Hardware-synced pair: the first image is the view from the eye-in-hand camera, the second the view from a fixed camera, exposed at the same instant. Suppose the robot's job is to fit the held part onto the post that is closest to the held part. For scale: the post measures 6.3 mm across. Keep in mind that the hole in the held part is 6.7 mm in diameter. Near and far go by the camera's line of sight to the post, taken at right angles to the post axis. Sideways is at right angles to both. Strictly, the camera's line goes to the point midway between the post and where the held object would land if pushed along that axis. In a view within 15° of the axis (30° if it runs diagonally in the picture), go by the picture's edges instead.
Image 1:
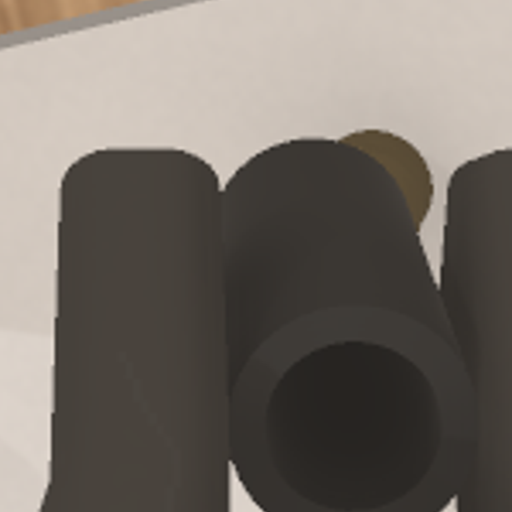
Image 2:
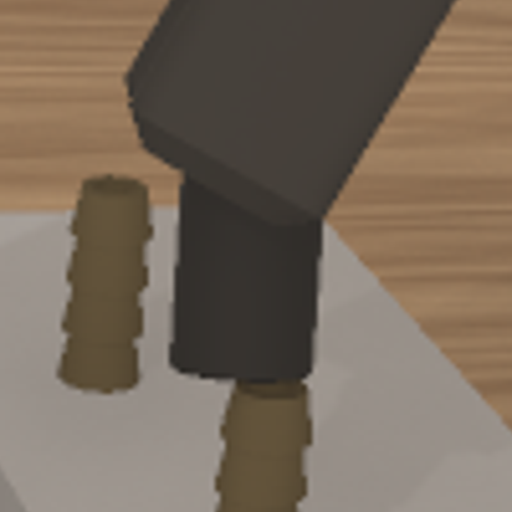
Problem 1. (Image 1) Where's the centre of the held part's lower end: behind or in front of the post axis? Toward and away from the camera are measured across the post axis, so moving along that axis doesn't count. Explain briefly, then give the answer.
Image 1: leading end at (311, 235), post at (327, 273)
Image 2: leading end at (240, 371), post at (271, 385)
Let g be the gap along the axis, d the offset away from image 1's camera, and s the offset to the right in image 1
s ≈ -1.6 mm
In image 1 it looks -1.2 mm out along the axis: 0.33 g + 0.94 d + 0.02 s = -1.2
In image 2 it looks 0.8 mm out along the axis: 0.92 g - 0.15 d + 0.35 s = 0.8
Solving: g = 1.2 mm, d = -1.7 mm
=> in front
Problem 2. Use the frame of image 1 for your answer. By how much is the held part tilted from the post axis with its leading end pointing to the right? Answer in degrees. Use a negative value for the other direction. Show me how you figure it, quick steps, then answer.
Leading end at (311, 235)
20 mm back along its center line: (340, 369)
If it were straight, that would be at (229, 374)
The difference has a component of 94.1 px to the right
At about 24.96 px/mm, that's 94.1 / 24.96 = 3.8 mm
Its tail end leans asin(3.8 / 20) = 11° that way, so its leading end points to the left
=> -11
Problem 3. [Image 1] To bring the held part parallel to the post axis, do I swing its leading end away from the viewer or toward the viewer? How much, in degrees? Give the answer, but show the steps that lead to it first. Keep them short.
Leading end at (311, 235)
20 mm back along its center line: (340, 369)
If it were straight, that would be at (229, 374)
The difference has a component of 55.3 px toward the viewer
At about 23.16 px/mm, that's 55.3 / 23.16 = 2.4 mm
Its tail end leans asin(2.4 / 20) = 7° that way, so its leading end points away from the viewer
=> 7° toward
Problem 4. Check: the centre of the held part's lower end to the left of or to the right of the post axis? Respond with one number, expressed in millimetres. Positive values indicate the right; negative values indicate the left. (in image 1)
-1.6
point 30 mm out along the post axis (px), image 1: (200, 508)
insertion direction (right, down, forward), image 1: [0.22, -0.19, 0.96]
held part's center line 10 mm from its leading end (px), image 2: (250, 222)
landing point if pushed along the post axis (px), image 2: (238, 386)
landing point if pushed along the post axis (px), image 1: (315, 228)
